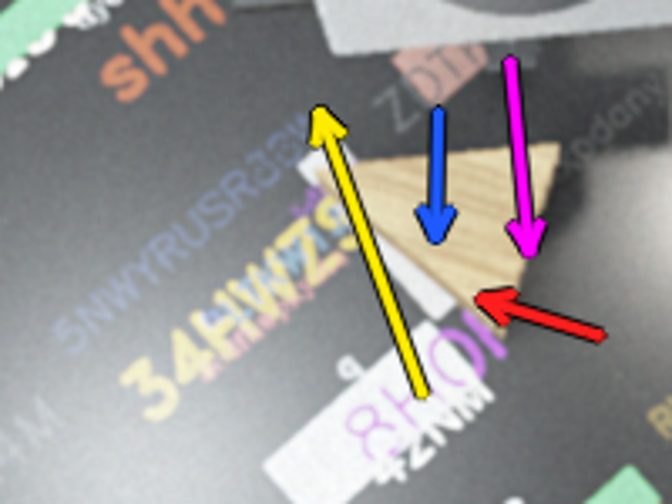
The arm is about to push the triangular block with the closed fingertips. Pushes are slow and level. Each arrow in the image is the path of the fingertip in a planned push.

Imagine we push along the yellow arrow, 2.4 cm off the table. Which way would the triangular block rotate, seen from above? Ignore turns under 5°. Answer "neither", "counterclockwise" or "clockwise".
clockwise
